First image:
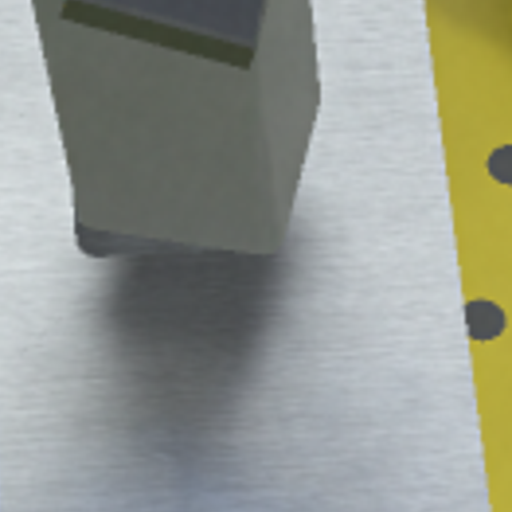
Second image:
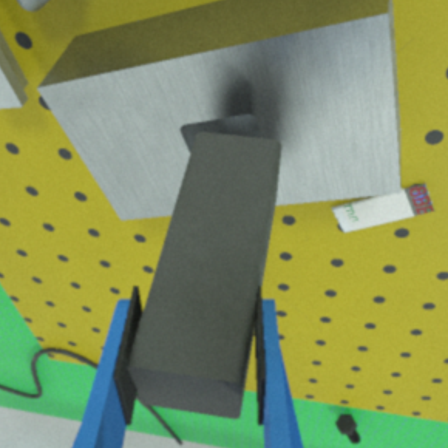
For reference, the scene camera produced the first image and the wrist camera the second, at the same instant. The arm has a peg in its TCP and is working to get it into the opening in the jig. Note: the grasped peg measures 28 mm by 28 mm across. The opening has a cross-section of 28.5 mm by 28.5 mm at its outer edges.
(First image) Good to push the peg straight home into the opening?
No. Swing the peg's back end 5 degrees to the right, pivoting on its leading end. Roll it 18 degrees anticlockwise, as seen from its back end. Shift the peg 3.5 mm to the left and 7.5 mm away from the viewer. Then slide it straight in.
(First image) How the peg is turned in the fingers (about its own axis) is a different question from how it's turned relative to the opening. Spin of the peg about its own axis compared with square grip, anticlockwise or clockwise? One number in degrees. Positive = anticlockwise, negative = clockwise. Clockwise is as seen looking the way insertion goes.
0
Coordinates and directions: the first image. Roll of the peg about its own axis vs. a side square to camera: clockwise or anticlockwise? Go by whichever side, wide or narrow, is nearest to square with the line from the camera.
Clockwise
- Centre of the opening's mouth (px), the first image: (174, 165)
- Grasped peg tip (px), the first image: (200, 155)
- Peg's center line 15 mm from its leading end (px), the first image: (189, 89)
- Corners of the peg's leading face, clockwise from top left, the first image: (124, 55), (325, 85), (279, 257), (73, 226)
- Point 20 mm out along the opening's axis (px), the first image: (173, 79)
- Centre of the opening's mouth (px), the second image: (227, 153)
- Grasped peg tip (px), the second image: (238, 168)
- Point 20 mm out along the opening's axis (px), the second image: (216, 190)
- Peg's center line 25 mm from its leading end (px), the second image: (225, 225)
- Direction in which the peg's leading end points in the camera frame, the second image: [0.16, -0.85, 0.51]
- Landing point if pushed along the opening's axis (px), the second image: (245, 143)
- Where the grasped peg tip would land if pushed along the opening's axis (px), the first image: (200, 210)
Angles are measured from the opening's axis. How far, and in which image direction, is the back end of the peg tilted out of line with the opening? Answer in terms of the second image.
2° to the right
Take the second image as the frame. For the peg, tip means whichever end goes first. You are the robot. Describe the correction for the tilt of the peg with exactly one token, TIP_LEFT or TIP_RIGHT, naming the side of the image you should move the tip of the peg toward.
TIP_RIGHT
